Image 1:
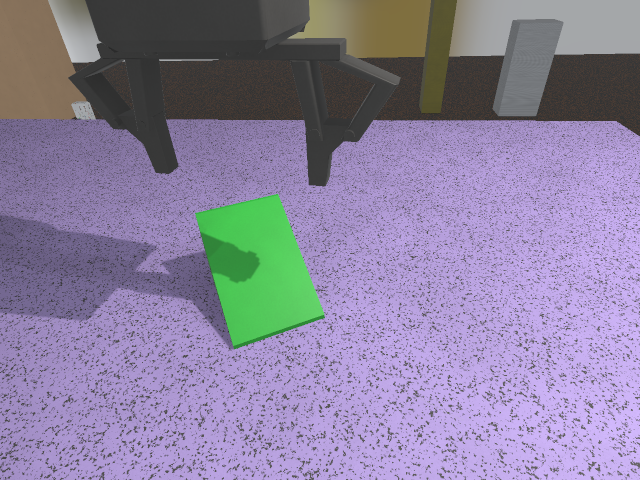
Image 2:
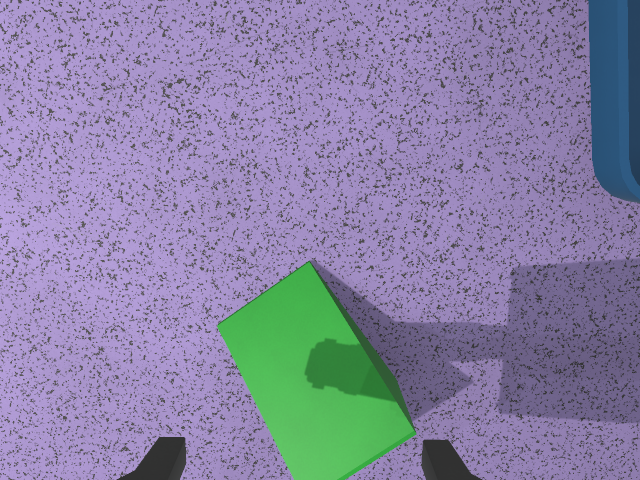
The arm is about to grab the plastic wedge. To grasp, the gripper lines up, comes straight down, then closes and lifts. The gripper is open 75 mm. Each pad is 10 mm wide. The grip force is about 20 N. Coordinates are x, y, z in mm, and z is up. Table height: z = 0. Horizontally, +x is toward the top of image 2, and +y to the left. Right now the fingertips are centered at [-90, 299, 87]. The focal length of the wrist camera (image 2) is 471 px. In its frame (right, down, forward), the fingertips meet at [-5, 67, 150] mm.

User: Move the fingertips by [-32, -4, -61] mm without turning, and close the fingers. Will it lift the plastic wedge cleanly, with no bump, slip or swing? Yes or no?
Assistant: No

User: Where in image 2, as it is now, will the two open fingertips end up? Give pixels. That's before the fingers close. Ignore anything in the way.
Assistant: [232, 429] and [396, 431]

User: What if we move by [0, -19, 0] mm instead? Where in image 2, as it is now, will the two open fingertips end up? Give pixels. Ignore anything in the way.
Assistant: [246, 450] and [481, 452]

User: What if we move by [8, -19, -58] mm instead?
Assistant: [263, 349] and [435, 351]

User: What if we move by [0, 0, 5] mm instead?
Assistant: [181, 460] and [425, 462]
